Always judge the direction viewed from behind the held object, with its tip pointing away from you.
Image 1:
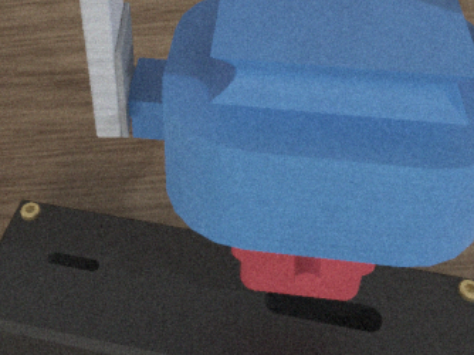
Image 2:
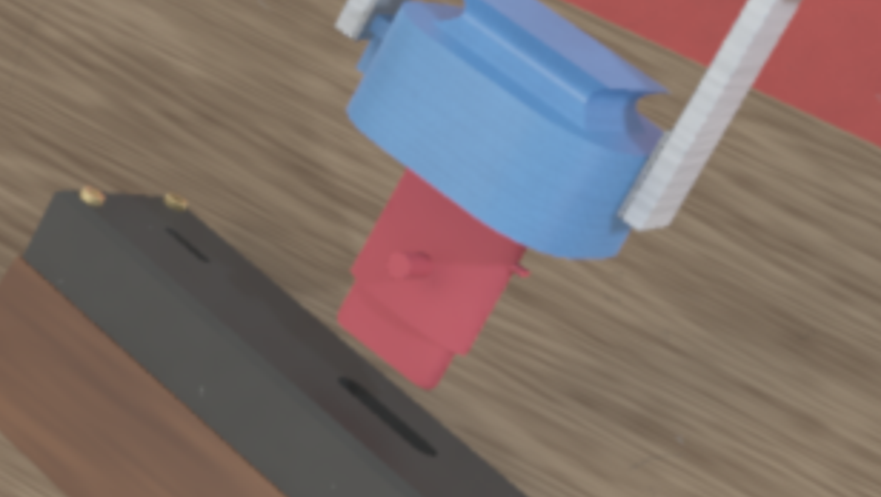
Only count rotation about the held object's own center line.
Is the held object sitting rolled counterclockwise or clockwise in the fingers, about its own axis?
clockwise
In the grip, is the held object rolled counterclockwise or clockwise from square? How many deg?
clockwise, 7 degrees
